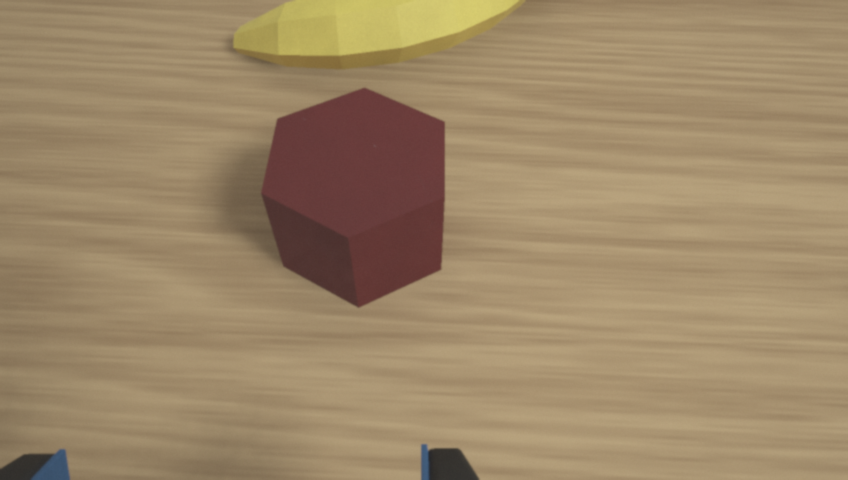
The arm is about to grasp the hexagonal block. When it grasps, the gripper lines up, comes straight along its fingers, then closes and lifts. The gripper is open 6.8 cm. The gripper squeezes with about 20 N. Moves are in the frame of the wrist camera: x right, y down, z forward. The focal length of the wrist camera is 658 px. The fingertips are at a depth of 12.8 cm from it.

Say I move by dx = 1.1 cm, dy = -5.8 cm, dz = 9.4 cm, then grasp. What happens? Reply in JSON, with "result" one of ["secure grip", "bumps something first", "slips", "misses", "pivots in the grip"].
{"result": "secure grip"}
